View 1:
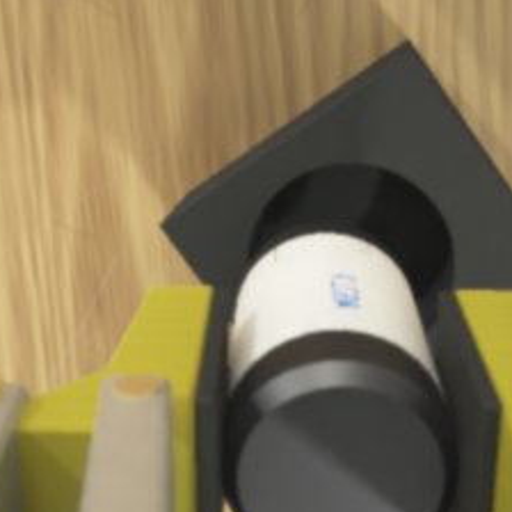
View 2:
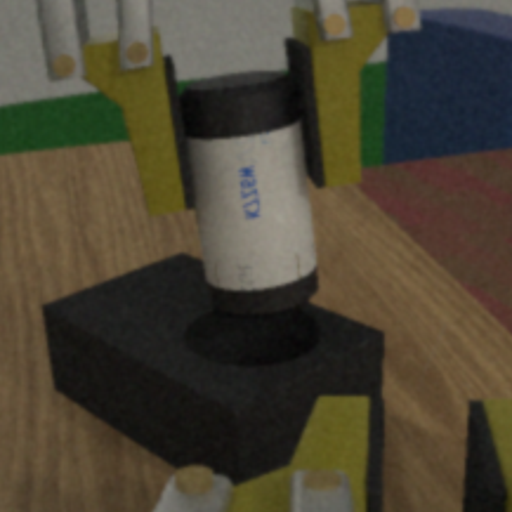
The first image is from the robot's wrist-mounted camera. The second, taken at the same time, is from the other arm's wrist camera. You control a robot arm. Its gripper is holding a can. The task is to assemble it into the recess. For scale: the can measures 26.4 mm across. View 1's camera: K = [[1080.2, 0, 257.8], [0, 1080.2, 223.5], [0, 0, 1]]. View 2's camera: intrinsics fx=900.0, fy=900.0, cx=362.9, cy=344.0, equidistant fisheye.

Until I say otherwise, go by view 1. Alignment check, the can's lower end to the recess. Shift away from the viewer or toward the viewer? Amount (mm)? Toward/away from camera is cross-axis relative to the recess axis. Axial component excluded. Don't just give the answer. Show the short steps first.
View 1: leading end at [323, 299], recess at [350, 264]
View 2: leading end at [265, 299], recess at [252, 332]
Let g be the gap along the axis, d the offset away from view 1's camera, and s the offset to the right in view 1
s ≈ -3.2 mm
In view 1 it looks 5.9 mm out along the axis: 0.27 g + 0.96 d + 0.03 s = 5.9
In view 2 it looks 7.9 mm out along the axis: 0.89 g + 0.46 d + 0.02 s = 7.9
Solving: g = 6.7 mm, d = 4.4 mm
Final answer: 4.4 mm toward
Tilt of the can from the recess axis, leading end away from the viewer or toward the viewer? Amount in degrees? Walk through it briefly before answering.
If it were straight, the can would be seen about 18° from end-on
It's seen about 22° from end-on
Its tail end leans 22 - 18 = 4° away from the viewer, so its leading end points toward the viewer
Final answer: 4 degrees toward
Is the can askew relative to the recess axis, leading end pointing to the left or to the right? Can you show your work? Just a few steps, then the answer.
Leading end at [323, 299]
50 mm back along its center line: [339, 464]
If it were straight, that would be at [293, 435]
The difference has a component of 49.8 px to the right
At about 9.03 px/mm, that's 49.8 / 9.03 = 5.5 mm
Its tail end leans asin(5.5 / 50) = 6° that way, so its leading end points to the left
Final answer: Left
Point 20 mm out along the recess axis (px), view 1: [344, 303]
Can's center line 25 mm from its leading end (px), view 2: [251, 199]
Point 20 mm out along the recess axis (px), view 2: [250, 255]
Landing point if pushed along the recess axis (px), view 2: [266, 324]
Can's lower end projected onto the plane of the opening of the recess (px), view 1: [326, 286]
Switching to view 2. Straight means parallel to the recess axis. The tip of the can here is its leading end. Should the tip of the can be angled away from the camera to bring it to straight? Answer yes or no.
yes
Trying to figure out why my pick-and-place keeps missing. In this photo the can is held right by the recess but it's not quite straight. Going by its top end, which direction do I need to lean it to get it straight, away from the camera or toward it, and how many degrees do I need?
Toward the camera, 3°
